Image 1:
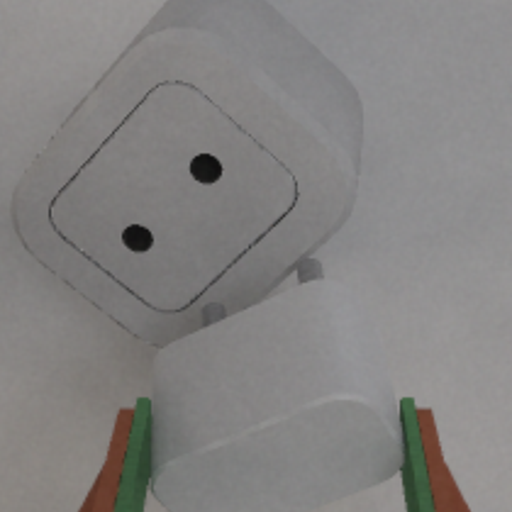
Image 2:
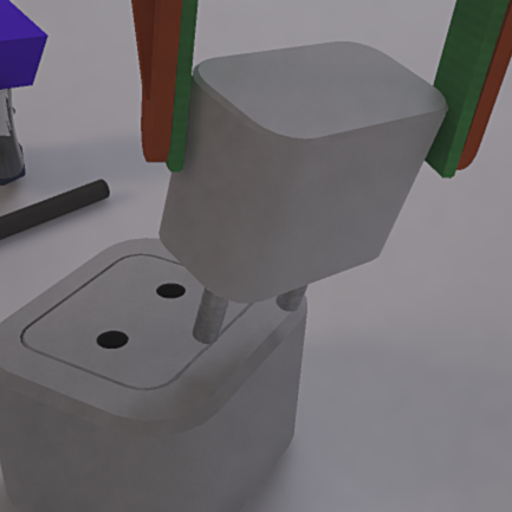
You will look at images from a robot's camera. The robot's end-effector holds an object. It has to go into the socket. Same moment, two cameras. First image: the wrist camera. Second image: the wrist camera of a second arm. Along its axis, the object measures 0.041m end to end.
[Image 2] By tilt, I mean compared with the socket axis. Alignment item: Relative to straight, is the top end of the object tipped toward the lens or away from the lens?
The top end is tipped 7.6° toward the lens.
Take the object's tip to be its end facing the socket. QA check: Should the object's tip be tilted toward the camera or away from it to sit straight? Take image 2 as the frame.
The tip should be tilted 7.6° toward the camera.
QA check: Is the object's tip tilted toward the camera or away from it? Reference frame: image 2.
The tip is tilted 7.6° away from the camera.
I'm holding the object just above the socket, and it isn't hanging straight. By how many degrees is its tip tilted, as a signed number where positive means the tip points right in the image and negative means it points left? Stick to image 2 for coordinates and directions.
-12.0°
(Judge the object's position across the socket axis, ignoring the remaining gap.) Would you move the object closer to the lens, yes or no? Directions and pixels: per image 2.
No
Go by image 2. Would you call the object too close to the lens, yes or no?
Yes
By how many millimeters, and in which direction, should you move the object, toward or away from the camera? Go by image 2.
10 mm away from the camera
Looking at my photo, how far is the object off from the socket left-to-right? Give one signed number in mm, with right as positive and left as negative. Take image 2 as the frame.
+18 mm
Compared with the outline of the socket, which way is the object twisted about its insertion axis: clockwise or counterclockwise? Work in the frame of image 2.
It's twisted clockwise.
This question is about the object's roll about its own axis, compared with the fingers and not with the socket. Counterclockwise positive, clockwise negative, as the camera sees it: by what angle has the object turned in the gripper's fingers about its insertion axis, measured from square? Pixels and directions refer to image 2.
27.7°
